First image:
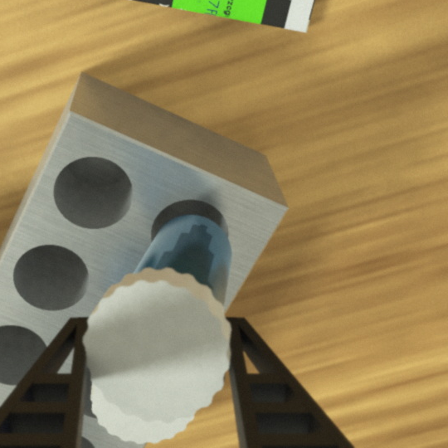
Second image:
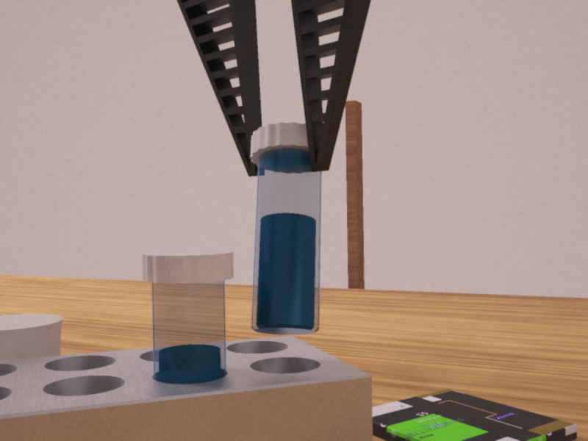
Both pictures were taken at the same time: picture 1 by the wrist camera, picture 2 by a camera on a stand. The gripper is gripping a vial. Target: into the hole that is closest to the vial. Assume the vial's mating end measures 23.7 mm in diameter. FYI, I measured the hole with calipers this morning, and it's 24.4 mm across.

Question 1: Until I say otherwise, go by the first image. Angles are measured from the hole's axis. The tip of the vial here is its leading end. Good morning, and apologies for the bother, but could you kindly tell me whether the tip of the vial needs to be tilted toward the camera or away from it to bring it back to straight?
Toward

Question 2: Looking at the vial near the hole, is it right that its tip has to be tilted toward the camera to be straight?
Yes

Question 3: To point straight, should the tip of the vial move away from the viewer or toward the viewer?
toward

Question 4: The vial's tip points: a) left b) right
b

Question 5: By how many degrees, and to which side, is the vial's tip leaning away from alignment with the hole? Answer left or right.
8 degrees, right
